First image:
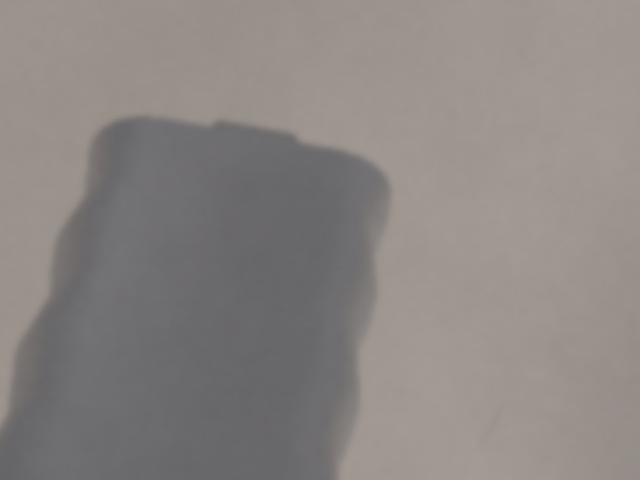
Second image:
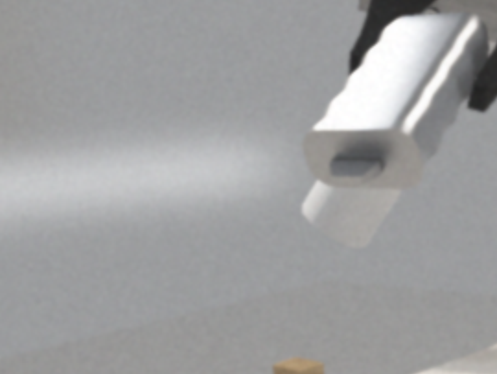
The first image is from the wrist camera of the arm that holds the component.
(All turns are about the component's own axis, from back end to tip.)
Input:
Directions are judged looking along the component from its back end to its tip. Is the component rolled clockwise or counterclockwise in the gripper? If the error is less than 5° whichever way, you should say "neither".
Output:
clockwise
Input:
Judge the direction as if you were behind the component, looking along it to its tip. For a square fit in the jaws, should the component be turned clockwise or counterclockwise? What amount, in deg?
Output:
17.4° counterclockwise
